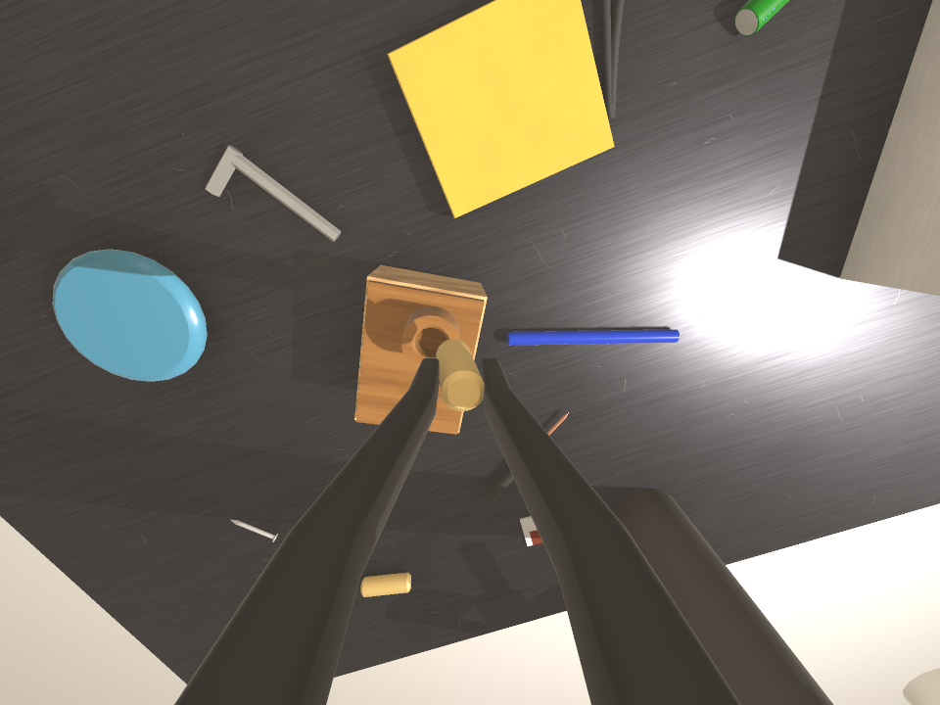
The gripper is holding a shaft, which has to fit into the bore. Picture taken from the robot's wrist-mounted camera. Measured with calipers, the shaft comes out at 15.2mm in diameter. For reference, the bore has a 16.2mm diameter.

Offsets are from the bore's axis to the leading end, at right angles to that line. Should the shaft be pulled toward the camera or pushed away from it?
pushed
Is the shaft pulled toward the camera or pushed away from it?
pulled
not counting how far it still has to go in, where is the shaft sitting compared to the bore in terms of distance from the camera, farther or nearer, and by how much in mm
nearer, 2.9 mm
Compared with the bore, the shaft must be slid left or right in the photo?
Left
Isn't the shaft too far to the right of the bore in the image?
Yes
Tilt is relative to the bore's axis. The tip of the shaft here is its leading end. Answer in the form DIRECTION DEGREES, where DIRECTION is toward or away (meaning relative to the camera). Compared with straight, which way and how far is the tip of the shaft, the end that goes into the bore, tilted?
away 4
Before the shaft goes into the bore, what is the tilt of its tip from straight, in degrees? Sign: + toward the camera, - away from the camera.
-4°
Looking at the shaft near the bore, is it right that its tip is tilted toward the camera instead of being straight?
No
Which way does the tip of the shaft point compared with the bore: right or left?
Left
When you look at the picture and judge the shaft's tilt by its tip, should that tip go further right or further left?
The tip should go further right.
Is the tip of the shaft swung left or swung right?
It's swung left.
